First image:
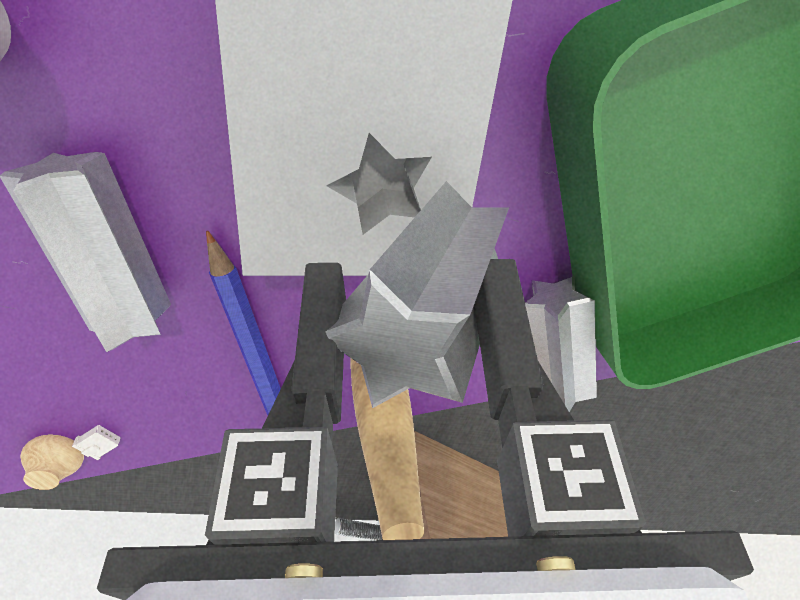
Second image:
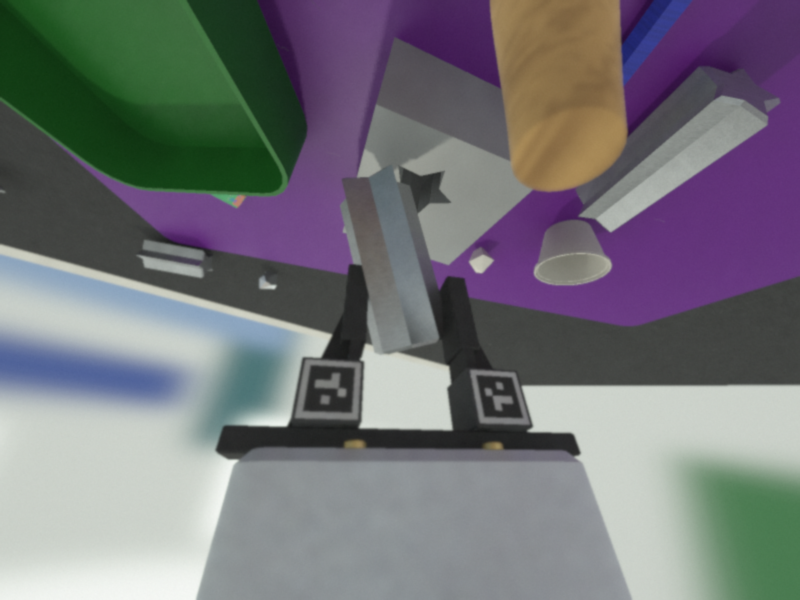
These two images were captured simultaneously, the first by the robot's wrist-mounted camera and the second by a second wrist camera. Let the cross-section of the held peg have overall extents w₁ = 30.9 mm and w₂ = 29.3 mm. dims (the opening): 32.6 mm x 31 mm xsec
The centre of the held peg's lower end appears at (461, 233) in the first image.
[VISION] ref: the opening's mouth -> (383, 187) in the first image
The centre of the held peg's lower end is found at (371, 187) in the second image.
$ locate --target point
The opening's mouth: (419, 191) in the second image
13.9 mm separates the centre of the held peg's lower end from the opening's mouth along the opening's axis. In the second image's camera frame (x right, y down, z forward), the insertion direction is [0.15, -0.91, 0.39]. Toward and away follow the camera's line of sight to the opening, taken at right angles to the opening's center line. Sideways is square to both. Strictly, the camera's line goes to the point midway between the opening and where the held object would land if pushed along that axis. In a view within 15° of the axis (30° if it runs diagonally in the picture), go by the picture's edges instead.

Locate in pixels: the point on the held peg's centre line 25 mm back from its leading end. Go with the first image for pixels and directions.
(442, 265)
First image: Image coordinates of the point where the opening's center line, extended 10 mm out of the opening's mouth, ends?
(387, 201)
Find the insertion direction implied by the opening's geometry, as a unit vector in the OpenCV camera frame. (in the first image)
[-0.14, -0.58, 0.80]
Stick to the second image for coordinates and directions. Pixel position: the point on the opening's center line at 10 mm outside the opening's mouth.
(416, 208)
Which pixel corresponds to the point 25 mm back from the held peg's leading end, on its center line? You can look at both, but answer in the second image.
(386, 244)
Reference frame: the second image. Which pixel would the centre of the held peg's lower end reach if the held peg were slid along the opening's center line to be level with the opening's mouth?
(378, 162)
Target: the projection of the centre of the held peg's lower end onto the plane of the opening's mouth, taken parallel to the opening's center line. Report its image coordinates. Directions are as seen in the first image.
(450, 212)
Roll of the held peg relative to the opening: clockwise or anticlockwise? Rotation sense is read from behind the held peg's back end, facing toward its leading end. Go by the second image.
Anticlockwise
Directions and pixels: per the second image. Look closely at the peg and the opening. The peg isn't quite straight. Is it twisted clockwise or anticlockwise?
anticlockwise
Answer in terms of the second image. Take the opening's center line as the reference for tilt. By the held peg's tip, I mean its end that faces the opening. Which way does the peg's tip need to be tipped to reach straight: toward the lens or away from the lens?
Away from the lens, by 11°.
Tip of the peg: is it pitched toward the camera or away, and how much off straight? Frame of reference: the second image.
Toward, 11°
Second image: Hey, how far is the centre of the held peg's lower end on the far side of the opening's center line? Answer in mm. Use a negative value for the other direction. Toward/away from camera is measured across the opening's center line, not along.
-11
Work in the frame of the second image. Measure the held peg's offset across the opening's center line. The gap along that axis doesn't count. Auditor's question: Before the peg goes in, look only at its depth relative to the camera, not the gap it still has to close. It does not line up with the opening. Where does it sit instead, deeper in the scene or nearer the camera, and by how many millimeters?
Nearer the camera, 11 mm
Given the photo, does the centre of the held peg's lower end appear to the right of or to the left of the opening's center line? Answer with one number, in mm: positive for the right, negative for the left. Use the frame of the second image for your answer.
-21
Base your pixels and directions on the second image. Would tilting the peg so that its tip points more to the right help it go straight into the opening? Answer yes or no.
yes
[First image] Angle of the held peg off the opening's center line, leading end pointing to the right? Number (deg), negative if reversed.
+20
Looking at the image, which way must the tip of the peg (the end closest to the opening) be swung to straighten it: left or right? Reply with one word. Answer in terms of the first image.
left
